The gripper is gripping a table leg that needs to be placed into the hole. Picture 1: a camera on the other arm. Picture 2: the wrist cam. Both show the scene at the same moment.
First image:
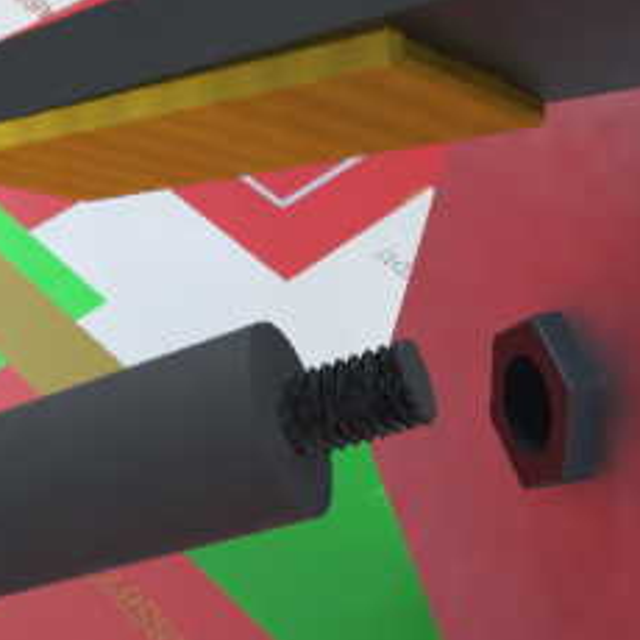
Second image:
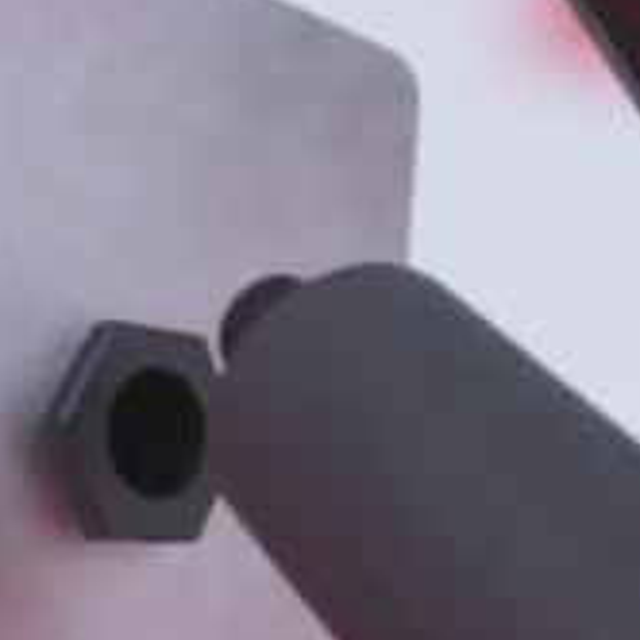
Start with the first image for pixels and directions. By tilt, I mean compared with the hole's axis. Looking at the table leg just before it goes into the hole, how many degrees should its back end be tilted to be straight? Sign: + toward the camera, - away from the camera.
+33°

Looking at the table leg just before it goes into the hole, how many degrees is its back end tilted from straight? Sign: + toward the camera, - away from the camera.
-33°

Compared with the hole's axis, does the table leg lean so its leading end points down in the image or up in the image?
Up

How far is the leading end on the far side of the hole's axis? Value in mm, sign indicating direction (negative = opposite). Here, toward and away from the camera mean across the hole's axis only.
-6.2

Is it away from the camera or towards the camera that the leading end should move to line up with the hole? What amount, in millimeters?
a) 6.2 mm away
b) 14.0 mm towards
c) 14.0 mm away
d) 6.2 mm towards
a
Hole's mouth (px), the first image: (526,405)
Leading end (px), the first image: (421,380)
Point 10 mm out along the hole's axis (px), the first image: (441,417)
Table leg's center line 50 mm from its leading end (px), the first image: (29,496)
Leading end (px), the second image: (270,328)
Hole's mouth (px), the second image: (158,433)
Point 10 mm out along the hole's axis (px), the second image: (231,424)
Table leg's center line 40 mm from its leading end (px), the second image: (534,592)
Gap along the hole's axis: 14.1 mm
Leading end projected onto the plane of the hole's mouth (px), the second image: (163,346)
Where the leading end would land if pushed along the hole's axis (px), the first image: (546,362)

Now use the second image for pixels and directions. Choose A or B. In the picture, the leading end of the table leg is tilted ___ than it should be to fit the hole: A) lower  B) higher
B

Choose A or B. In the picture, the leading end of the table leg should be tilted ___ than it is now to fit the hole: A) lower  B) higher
A
